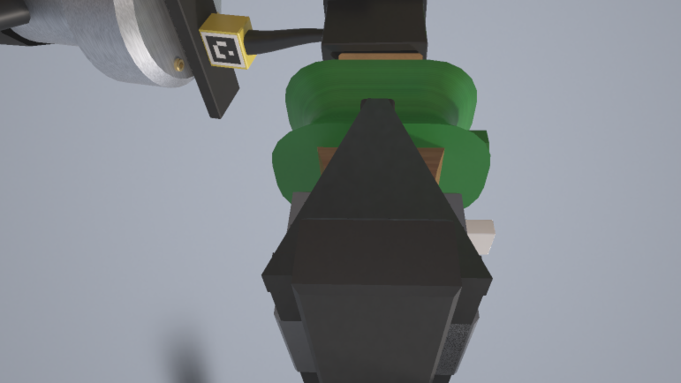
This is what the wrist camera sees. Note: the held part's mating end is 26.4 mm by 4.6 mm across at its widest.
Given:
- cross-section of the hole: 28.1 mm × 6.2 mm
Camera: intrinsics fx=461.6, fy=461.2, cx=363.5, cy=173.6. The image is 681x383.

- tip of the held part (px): [380, 58]
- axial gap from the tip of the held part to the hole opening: 0 mm
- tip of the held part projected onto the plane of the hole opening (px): [380, 58]
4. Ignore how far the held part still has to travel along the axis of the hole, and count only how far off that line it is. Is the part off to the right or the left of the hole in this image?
The right
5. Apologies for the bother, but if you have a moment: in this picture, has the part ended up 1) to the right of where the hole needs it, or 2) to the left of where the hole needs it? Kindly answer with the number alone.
1
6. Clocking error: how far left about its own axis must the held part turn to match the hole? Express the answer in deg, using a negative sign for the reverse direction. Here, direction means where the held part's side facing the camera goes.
1
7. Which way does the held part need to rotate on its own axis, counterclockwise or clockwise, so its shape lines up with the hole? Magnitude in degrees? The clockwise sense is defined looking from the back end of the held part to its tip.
1° counterclockwise
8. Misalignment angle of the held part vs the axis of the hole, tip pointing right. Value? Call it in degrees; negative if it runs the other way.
0
